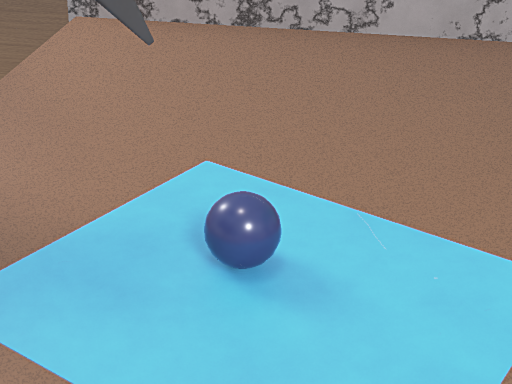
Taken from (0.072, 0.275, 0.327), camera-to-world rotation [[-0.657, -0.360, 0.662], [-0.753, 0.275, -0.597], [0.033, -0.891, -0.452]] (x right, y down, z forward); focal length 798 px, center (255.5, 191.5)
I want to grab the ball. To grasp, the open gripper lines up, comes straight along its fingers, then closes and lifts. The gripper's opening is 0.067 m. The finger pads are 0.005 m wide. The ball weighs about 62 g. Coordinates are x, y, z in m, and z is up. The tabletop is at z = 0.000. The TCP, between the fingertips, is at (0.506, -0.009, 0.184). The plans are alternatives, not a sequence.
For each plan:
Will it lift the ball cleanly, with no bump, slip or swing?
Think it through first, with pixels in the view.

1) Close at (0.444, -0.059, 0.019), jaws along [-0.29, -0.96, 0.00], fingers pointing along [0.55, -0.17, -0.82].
Open fingertips: (209, 265) and (293, 248)
Their height above the table: 0.019 m
Way in: clear.
The fingers overlap it by 0.012 m from their tips.
They only catch its edge, so the first finger pushes it aside.
Answer: No

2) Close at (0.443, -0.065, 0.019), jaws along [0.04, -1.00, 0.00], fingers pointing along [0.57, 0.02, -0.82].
Open fingertips: (224, 272) and (291, 241)
Their height above the table: 0.019 m
Way in: clear.
The fingers overlap it by 0.012 m from their tips.
They only catch its edge, so the first finger pushes it aside.
Answer: No

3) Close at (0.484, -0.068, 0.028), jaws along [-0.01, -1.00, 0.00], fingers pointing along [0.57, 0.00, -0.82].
Open fingertips: (192, 235) and (260, 209)
Their height above the table: 0.028 m
Way in: clear.
The fingers overlap it by 0.037 m from their tips.
Width at the pads: 0.053 m
Once gripped, the pads press on it about 25° from head-on.
Weight: about 62 g
Center of mass: (242, 229)
The pads can hold that.
Answer: Yes
